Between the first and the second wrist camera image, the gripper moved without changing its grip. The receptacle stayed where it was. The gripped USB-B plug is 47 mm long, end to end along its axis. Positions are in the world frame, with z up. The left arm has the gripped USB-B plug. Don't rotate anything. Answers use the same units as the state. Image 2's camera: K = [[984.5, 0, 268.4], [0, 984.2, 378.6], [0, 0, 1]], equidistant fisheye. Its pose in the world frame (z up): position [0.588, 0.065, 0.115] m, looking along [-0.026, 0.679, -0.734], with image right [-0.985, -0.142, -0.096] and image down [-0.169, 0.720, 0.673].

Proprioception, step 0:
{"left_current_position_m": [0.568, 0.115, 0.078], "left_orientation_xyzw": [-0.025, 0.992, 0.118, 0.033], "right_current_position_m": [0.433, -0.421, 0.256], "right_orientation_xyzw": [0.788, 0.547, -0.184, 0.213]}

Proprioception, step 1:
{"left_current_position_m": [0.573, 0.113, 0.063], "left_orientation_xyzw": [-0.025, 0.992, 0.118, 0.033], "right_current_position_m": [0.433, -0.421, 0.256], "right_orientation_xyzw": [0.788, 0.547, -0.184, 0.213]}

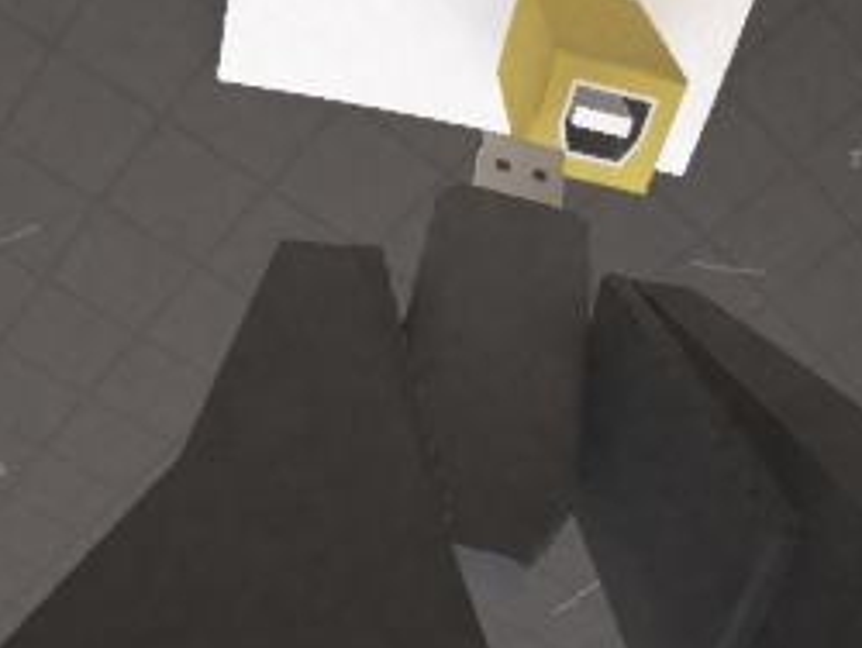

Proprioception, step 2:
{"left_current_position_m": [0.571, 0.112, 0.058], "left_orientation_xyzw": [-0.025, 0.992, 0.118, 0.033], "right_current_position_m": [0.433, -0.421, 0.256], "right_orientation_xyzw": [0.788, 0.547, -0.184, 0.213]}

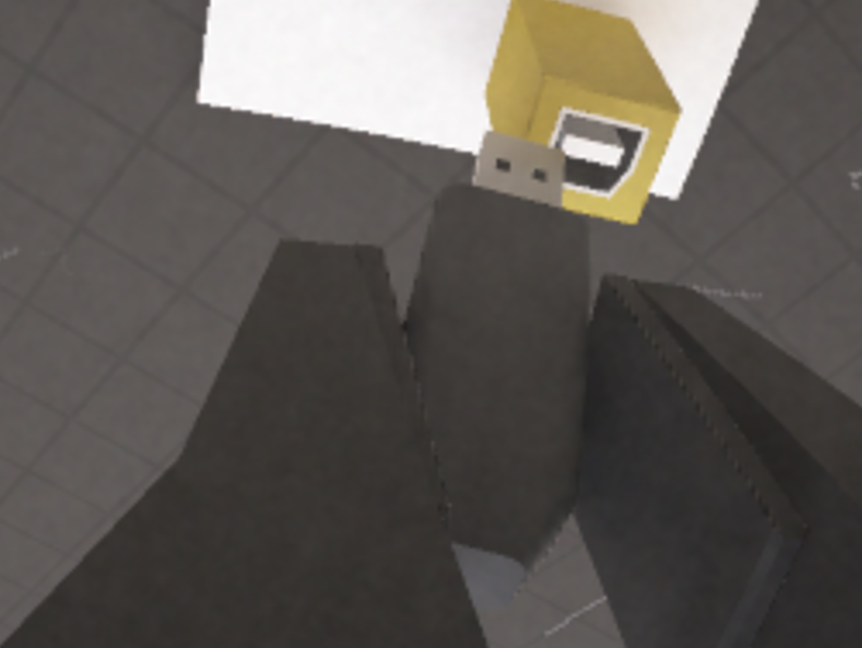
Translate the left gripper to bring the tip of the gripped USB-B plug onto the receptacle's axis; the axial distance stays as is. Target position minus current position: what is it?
[-0.008, -0.002, 0.000]
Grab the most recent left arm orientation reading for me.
[-0.025, 0.992, 0.118, 0.033]
